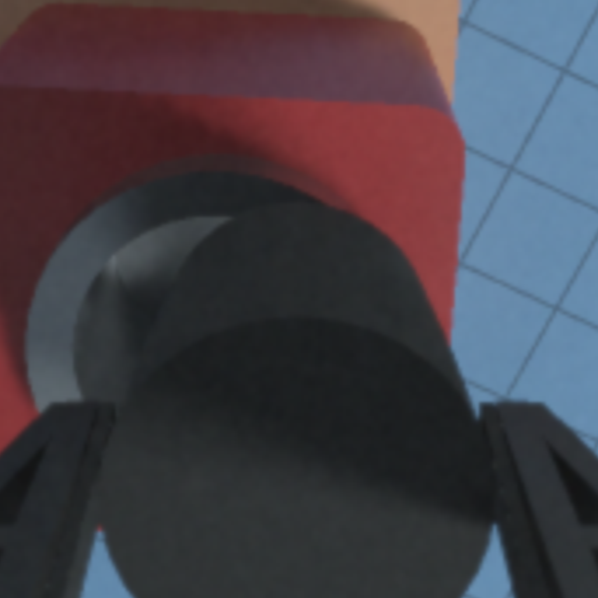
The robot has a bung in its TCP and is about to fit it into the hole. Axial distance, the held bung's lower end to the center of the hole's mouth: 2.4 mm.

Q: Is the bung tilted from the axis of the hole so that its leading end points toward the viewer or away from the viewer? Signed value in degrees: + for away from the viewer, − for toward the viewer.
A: 0
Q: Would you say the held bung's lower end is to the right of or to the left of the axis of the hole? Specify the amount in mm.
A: Right, 8.6 mm
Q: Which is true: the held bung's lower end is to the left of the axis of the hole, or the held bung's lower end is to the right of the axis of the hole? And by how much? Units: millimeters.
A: Right, 8.6 mm
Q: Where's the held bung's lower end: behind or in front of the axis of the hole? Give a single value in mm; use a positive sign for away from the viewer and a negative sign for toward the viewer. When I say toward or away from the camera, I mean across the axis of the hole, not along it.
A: -4.9
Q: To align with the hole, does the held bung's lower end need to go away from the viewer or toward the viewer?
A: Away
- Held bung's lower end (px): [297, 328]
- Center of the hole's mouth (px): [218, 355]
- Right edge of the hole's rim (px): [363, 365]
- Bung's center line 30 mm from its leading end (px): [297, 451]
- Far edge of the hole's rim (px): [209, 486]
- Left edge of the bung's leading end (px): [164, 319]
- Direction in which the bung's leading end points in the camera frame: [0.00, -0.26, 0.97]
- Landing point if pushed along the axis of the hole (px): [297, 319]
